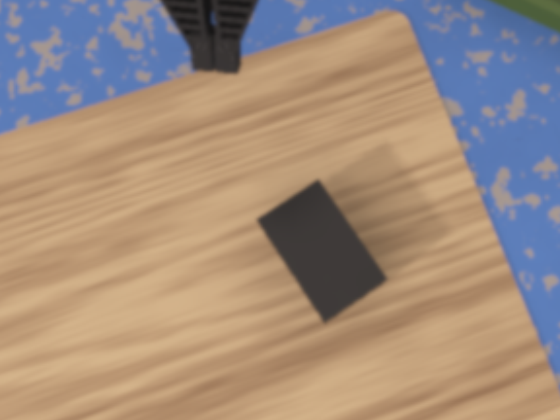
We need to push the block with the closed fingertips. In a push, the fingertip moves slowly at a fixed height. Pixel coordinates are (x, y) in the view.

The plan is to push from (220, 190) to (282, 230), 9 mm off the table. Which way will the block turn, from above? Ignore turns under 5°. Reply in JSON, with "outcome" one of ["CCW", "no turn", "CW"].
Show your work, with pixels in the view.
In the view, it goes mostly right.
The center of mass is at (321, 253).
The push's line passes through the center of mass.
Pushing right, through the center of mass, slides it with almost no turn.
Answer: {"outcome": "no turn"}
